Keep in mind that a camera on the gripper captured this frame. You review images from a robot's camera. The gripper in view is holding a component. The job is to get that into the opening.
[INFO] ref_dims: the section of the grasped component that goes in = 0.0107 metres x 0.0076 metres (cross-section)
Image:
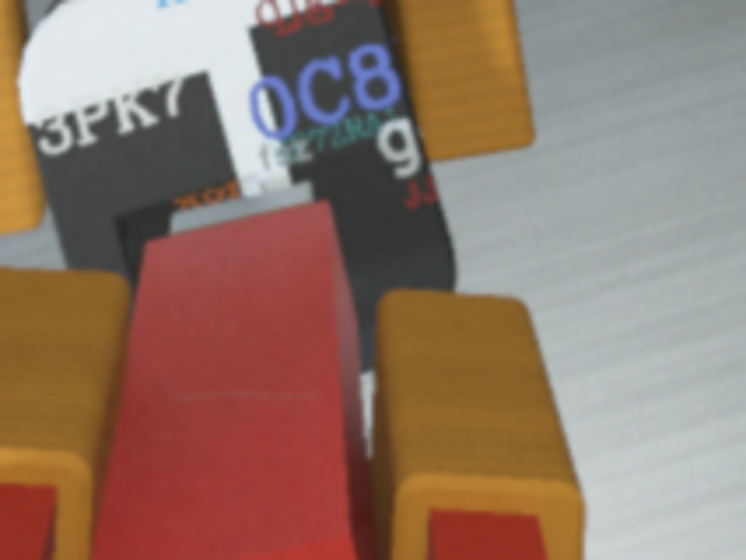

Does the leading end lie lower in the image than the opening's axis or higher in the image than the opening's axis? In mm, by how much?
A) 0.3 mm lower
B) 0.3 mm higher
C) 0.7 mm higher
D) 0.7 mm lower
C
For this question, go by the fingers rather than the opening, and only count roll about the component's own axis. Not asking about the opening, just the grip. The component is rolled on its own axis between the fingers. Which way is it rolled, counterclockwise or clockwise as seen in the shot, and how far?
Counterclockwise, 16°
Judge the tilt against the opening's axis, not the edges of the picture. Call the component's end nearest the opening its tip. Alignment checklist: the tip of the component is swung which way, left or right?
right
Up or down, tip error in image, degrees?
Up 9°
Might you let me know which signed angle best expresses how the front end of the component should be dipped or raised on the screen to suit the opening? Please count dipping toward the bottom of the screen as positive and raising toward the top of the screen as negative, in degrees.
+9°
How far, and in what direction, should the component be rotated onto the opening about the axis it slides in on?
3 degrees counterclockwise
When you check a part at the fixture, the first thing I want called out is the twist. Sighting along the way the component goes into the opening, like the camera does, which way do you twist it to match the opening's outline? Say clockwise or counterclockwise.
counterclockwise
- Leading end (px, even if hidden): (252, 243)
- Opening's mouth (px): (203, 251)
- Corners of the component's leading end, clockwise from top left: (177, 212), (306, 183), (327, 274), (199, 304)
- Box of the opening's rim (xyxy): [119, 178, 287, 325]
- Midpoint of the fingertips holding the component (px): (247, 418)
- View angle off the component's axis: 19°
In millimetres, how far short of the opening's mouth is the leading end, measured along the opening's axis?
Can't tell exactly when looking along the axis: roughly 0 to 13 mm. A look from the side would settle it.
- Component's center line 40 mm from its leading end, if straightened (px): (288, 374)
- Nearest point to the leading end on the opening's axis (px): (203, 254)
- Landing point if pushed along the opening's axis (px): (252, 240)
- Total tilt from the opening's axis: 10°
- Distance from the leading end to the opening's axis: 3.8 mm
